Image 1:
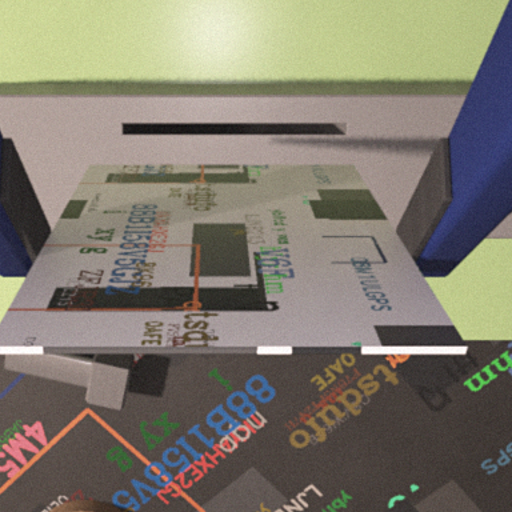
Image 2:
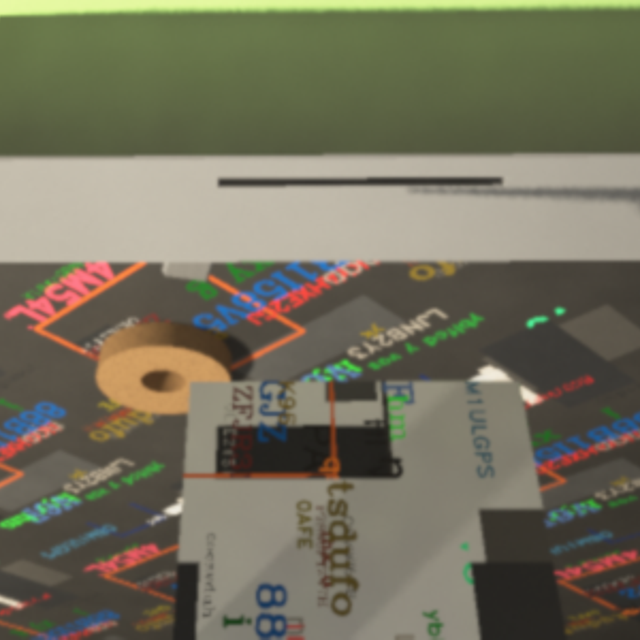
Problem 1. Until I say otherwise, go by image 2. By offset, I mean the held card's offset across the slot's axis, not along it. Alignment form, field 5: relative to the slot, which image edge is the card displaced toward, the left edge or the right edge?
Left edge

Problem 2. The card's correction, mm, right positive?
4 mm

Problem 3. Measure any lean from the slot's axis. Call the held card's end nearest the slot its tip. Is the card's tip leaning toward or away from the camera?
It's leaning toward the camera.

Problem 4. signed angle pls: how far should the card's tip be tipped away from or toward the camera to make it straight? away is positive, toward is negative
+5°

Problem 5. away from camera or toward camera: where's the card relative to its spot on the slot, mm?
away from camera, 3 mm
